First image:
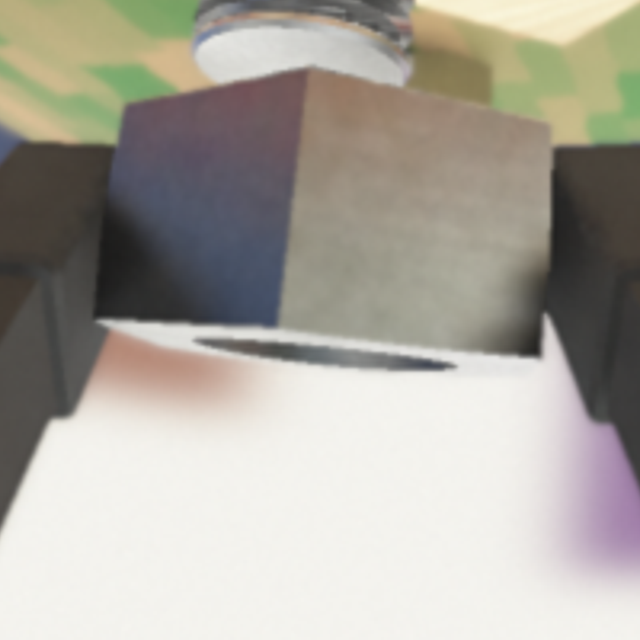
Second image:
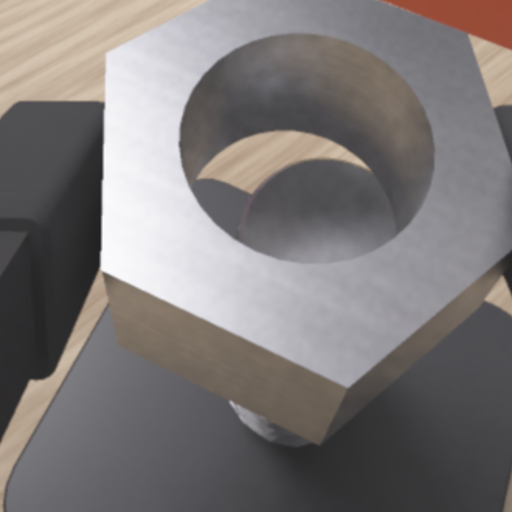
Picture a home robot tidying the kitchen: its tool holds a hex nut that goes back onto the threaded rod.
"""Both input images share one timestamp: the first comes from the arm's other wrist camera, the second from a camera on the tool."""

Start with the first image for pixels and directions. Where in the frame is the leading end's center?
[346, 149]
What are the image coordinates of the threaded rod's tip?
[298, 71]
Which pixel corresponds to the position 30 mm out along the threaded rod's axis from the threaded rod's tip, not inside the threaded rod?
[256, 422]
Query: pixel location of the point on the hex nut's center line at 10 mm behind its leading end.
[334, 269]
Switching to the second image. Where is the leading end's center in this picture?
[289, 226]
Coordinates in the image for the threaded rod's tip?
[330, 238]
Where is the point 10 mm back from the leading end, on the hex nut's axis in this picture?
[299, 177]
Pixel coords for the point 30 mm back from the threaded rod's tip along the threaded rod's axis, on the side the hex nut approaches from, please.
[377, 78]
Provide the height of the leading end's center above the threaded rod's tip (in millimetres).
7.3
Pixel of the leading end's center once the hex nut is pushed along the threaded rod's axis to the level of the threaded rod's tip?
[283, 256]
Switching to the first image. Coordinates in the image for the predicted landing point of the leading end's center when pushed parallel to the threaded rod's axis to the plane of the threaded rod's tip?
[354, 67]
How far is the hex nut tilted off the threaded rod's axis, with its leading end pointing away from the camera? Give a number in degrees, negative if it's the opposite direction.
0
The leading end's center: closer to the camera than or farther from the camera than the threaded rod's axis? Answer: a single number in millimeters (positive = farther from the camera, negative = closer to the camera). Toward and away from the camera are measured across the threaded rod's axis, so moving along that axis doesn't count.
-2.4
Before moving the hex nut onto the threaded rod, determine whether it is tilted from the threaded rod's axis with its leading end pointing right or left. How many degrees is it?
0 deg
